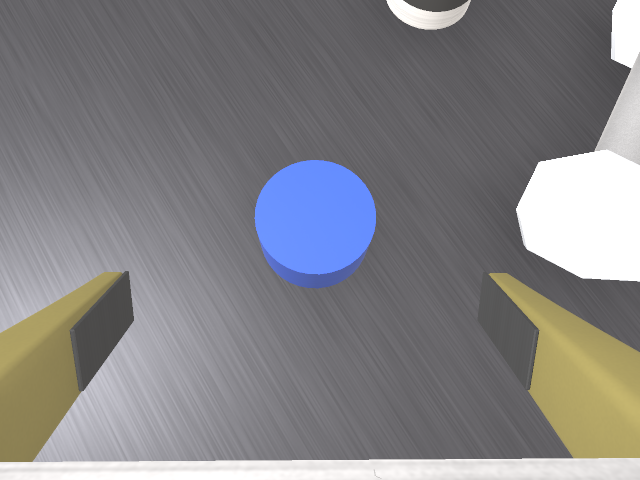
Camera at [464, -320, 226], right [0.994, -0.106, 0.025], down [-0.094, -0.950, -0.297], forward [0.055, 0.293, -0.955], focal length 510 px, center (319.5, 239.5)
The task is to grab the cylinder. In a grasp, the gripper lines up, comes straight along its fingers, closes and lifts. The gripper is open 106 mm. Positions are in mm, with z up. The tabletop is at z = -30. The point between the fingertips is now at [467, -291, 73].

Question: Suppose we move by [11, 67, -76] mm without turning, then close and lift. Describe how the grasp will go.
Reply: It's held firmly, and lifts cleanly.

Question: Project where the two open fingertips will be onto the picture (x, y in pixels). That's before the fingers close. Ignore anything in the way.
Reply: [207, 188] and [424, 189]

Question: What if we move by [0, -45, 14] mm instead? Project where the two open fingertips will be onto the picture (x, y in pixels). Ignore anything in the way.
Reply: [113, 459] and [532, 457]

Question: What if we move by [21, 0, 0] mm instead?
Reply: [202, 289] and [546, 289]

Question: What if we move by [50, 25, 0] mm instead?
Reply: [290, 205] and [615, 207]

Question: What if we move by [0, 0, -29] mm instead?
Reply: [158, 311] and [453, 311]

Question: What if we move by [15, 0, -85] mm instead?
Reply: [225, 328] and [452, 328]

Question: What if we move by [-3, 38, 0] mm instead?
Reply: [123, 181] and [449, 183]
